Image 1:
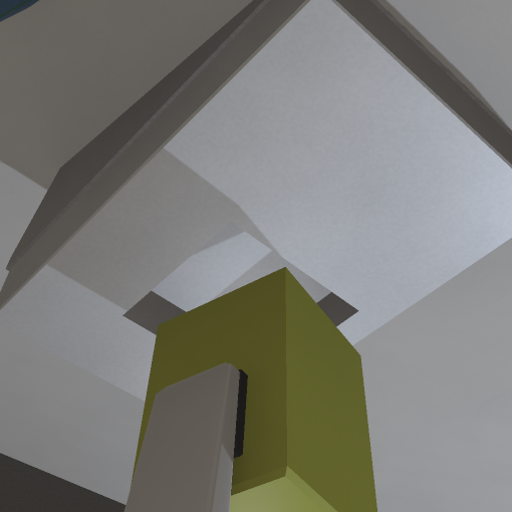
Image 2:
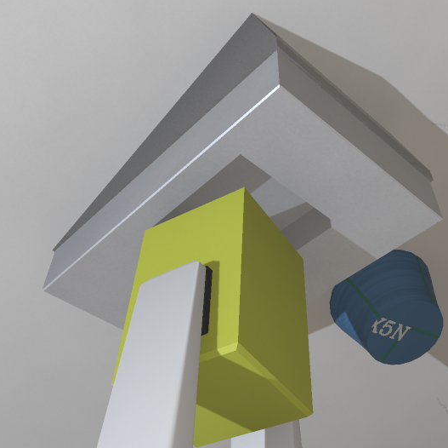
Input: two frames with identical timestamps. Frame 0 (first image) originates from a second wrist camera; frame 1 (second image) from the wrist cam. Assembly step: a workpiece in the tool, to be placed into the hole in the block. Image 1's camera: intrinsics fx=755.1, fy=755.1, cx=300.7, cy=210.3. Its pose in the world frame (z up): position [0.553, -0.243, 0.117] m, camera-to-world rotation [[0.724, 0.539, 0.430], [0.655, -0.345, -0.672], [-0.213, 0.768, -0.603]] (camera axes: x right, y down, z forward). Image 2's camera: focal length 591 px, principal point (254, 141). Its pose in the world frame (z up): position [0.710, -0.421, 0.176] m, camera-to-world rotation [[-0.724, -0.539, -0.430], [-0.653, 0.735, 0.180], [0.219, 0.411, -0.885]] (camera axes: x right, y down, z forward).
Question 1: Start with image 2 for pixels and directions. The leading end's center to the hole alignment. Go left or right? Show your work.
Leading end at (225, 242), hole at (244, 225)
Gap along the axis ≈ 6.7 mm
Pushed straight in, it lands at (226, 224)
Its miss has a component of 17.5 px left
Scale that way ≈ 3.53 px/mm
Offset = 17.5 / 3.53 = 5.0 mm
Answer: right

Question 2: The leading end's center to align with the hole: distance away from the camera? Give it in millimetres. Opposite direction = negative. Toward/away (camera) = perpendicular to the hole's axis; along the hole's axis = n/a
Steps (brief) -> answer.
Image 2: leading end at (225, 242), hole at (244, 225)
Image 1: leading end at (261, 337), hole at (240, 313)
Let g be the gap along the axis, d the offset away from image 2's camera, and s the offset to the right in image 2
s ≈ -4.9 mm
In image 2 it looks 4.7 mm out along the axis: 0.73 g + 0.69 d + 0.01 s = 4.7
In image 1 it looks 4.8 mm out along the axis: 0.72 g - 0.69 d + 0.05 s = 4.8
Solving: g = 6.8 mm, d = -0.3 mm
Answer: +0.3

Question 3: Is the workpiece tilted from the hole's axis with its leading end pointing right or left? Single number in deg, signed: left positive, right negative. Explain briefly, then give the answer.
Leading end at (225, 242)
30 mm back along its center line: (219, 338)
If it were straight, that would be at (221, 339)
The difference has a component of 2.4 px left
At about 4.27 px/mm, that's 2.4 / 4.27 = 0.6 mm
Its rear end leans asin(0.6 / 30) = 1° that way, so its leading end points right
Answer: -1

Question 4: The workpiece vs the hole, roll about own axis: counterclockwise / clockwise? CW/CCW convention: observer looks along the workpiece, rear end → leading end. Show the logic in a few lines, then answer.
Across its leading end, its midline runs from (182, 260) to (272, 223)
Matched to the hole, that would run from (191, 267) to (263, 215)
So it's rolled about 15° clockwise
Answer: clockwise
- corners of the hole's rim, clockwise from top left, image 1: (122, 315), (230, 221), (359, 310), (248, 388)
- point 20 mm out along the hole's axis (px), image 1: (234, 385)
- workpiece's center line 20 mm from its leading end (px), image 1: (259, 415)
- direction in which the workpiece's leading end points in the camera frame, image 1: [-0.02, -0.63, 0.78]
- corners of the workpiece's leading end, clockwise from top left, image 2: (150, 228), (243, 188), (298, 255), (210, 288)
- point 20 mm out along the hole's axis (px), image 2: (243, 282)
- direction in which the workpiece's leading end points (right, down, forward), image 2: [0.02, -0.62, 0.79]
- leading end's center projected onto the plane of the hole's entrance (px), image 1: (262, 314)

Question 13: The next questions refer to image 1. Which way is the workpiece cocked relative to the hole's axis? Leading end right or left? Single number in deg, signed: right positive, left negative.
-1
